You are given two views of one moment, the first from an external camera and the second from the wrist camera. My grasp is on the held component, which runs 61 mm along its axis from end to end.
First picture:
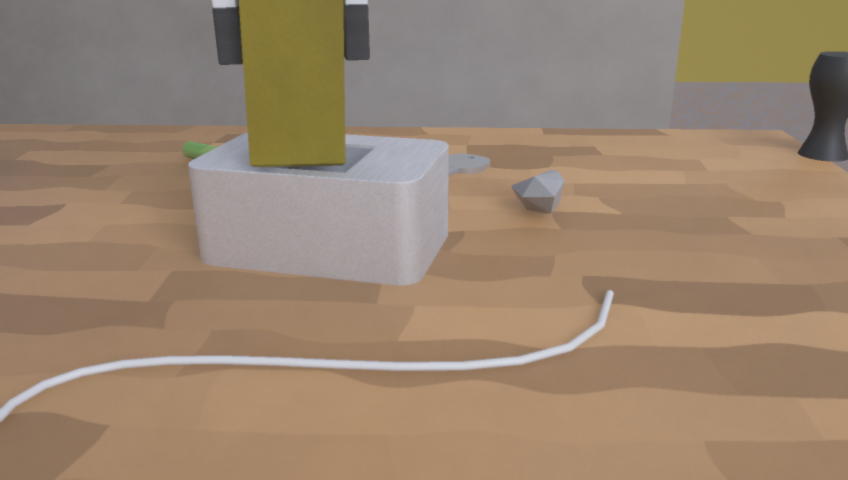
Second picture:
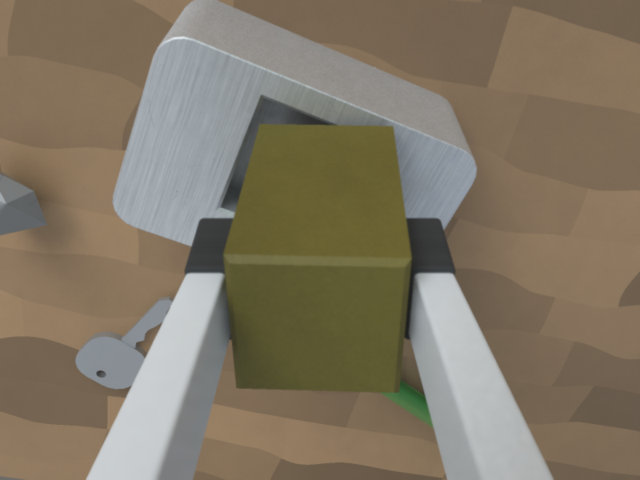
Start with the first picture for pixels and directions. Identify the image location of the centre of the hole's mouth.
(316, 155)

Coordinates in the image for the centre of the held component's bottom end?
(298, 154)

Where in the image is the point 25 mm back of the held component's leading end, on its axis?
(296, 88)

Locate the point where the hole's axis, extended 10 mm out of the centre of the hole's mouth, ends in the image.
(314, 129)

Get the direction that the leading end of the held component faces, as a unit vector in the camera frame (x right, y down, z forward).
[-0.03, 0.92, 0.38]

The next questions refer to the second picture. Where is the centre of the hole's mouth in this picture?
(301, 179)

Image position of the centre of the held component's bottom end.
(326, 181)

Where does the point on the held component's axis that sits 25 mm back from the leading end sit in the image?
(323, 231)

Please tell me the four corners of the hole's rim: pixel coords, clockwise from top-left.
(263, 99), (387, 148), (334, 249), (219, 209)

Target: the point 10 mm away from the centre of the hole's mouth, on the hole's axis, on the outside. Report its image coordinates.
(300, 198)

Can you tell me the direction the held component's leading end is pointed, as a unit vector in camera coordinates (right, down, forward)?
[0.04, -0.55, 0.84]

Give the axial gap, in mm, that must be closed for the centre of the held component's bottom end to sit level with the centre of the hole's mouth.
0.7 mm

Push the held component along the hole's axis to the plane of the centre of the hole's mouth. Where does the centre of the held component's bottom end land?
(326, 180)

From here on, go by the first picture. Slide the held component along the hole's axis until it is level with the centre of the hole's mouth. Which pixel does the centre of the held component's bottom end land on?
(298, 156)

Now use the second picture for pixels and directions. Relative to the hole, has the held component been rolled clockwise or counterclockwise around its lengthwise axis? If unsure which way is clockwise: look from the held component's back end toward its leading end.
counterclockwise

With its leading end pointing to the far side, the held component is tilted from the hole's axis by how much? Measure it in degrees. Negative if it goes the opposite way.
0

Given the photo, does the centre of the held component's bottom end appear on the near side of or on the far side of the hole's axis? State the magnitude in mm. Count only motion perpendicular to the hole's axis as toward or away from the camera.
0.1 mm to the far side

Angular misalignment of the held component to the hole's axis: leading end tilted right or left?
right

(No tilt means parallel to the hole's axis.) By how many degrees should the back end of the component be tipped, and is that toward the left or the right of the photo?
2°, toward the right.

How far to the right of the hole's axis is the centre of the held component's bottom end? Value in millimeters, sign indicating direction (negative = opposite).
6.7

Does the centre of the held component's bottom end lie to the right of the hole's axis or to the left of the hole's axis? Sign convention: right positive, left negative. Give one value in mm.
6.7
